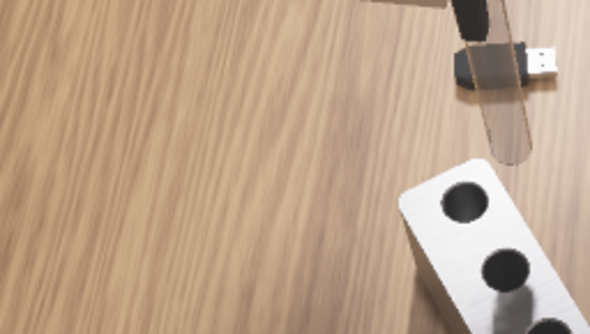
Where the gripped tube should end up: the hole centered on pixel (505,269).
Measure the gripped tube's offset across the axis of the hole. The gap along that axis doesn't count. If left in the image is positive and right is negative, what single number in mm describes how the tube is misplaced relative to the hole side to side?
-8.5 mm
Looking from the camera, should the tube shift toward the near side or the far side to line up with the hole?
Near side
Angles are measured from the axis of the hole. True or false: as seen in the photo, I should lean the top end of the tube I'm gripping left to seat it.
False
